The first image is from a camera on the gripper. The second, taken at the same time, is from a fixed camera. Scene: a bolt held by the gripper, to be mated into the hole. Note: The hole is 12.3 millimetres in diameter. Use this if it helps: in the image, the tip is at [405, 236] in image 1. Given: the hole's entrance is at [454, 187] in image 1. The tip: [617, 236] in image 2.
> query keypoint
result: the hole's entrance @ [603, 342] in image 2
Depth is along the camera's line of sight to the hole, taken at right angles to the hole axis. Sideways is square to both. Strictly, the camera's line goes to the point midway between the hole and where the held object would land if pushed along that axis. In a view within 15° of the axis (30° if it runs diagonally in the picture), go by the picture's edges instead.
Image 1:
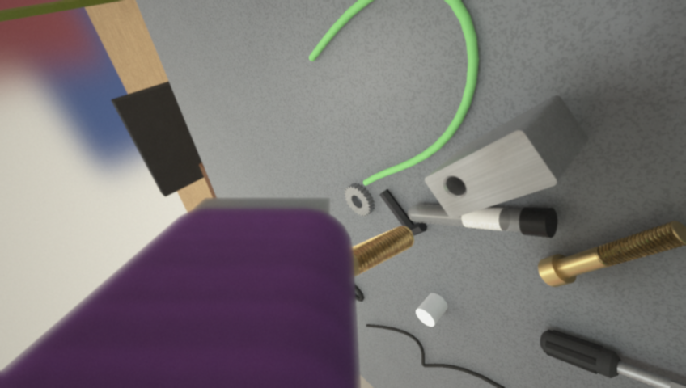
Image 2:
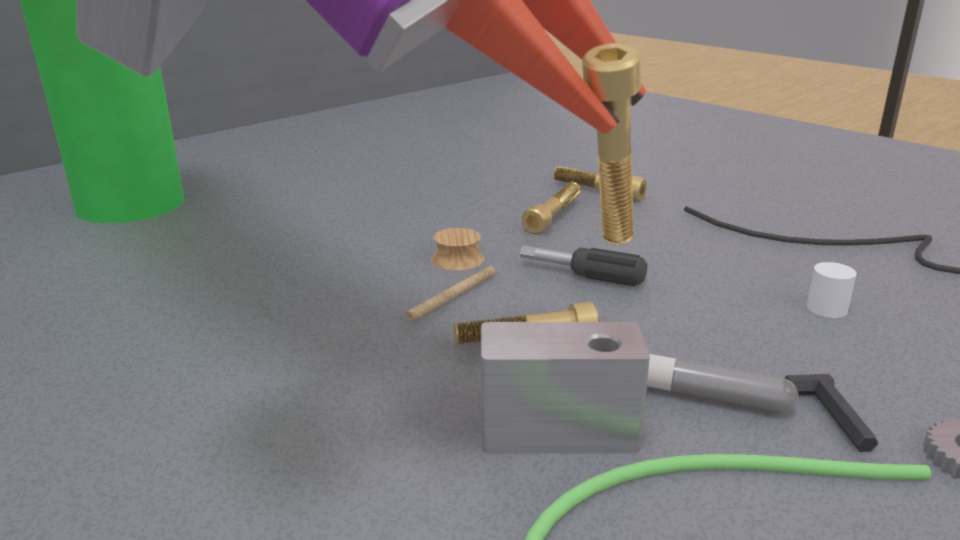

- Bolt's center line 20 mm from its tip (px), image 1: [377, 250]
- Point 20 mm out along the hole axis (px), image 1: [435, 205]
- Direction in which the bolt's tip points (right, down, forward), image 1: [0.75, -0.23, 0.62]
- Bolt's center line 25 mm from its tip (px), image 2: [615, 181]
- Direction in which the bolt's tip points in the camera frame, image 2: [0.14, 0.76, 0.64]
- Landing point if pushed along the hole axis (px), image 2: [609, 339]
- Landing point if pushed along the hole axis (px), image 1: [453, 191]
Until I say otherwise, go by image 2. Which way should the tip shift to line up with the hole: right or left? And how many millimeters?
Left, 2.3 mm
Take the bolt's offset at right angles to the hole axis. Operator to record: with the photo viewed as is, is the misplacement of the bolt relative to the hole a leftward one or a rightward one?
Rightward
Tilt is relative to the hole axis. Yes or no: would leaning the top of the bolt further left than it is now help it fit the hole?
no
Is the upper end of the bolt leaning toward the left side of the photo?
Yes
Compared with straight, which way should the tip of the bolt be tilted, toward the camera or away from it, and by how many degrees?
Toward the camera, 16°
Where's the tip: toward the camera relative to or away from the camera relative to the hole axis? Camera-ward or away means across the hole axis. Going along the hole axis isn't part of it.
Away
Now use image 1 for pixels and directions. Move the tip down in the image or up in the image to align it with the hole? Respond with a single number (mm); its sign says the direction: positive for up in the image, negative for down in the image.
1.4
